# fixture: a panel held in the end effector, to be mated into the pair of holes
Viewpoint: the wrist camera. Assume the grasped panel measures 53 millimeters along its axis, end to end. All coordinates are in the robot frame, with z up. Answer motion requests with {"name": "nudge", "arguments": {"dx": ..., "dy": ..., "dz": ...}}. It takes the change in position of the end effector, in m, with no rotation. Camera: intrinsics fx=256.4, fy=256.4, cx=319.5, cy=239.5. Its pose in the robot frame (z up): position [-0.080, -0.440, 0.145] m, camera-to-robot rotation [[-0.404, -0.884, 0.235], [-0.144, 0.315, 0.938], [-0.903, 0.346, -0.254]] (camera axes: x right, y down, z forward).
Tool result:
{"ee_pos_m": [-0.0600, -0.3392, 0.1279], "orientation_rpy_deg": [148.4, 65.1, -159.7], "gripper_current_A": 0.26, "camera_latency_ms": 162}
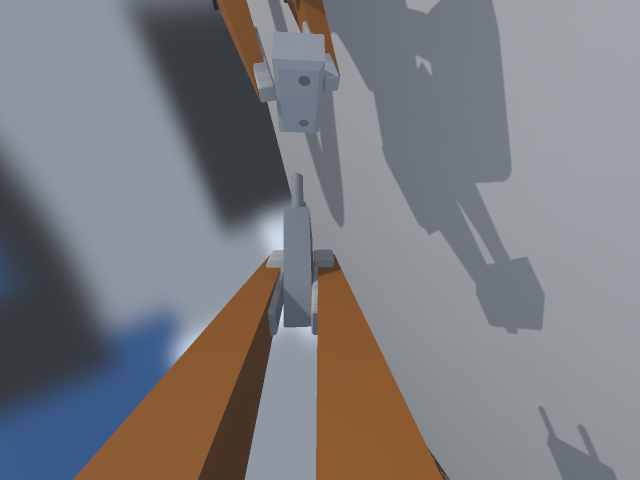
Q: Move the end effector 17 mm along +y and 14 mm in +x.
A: {"name": "nudge", "arguments": {"dx": 0.0140, "dy": 0.0170, "dz": 0.0000}}

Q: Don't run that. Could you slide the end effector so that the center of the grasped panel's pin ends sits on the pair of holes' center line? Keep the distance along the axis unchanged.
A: {"name": "nudge", "arguments": {"dx": -0.0008, "dy": -0.0021, "dz": -0.0019}}

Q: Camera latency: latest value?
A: 162 ms
